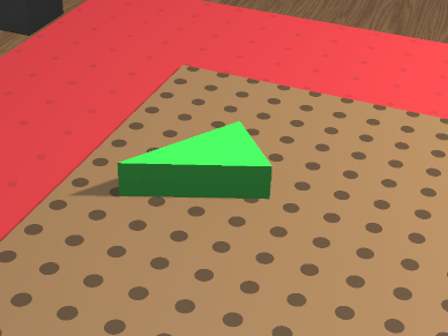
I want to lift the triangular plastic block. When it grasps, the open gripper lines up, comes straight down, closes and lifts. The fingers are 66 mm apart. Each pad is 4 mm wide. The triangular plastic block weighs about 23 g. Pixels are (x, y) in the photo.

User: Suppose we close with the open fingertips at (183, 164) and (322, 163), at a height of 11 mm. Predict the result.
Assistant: A finger hits the triangular plastic block on the way in.
